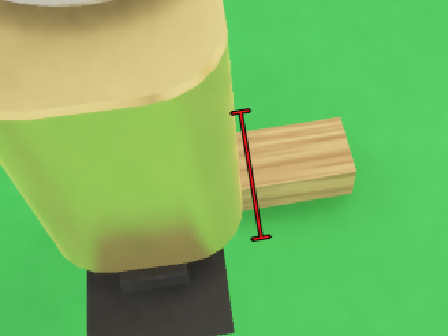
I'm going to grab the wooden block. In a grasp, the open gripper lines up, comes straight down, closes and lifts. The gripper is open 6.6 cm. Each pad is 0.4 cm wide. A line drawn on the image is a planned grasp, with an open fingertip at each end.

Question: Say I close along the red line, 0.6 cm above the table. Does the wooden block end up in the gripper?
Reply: Yes
